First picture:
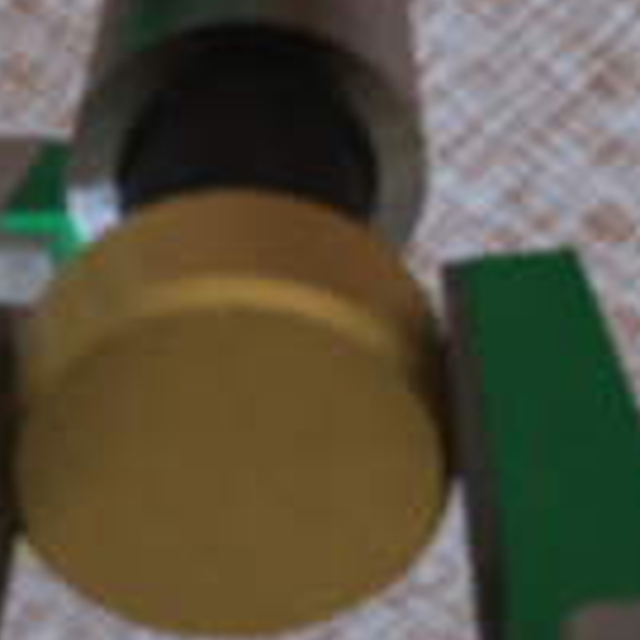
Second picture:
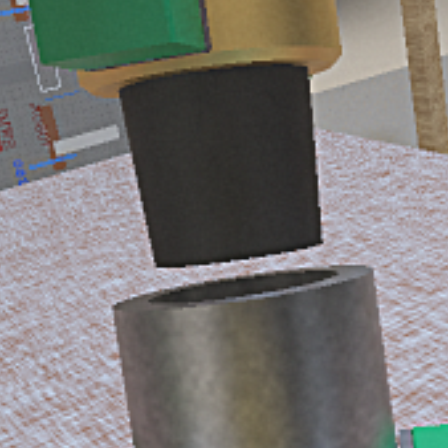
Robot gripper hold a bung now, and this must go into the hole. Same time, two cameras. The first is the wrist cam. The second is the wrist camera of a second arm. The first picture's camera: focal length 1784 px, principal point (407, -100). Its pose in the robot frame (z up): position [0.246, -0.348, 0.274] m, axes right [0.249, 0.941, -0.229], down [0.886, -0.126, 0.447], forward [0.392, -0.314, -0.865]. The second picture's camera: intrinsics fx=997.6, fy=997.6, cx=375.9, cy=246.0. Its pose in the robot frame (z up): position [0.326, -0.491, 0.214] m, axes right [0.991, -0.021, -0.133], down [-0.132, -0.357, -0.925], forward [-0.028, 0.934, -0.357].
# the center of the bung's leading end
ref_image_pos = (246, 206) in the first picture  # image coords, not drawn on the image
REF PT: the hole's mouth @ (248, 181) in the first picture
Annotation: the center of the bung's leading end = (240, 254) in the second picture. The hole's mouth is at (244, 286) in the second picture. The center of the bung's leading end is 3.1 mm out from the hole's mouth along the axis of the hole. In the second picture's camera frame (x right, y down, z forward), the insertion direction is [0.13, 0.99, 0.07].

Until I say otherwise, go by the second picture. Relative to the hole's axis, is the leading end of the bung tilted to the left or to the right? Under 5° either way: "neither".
neither
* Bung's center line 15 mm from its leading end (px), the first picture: (238, 341)
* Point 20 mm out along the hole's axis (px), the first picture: (237, 360)
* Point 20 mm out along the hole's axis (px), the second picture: (214, 82)
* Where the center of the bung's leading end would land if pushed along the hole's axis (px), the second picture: (244, 286)
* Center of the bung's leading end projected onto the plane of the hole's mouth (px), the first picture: (248, 181)
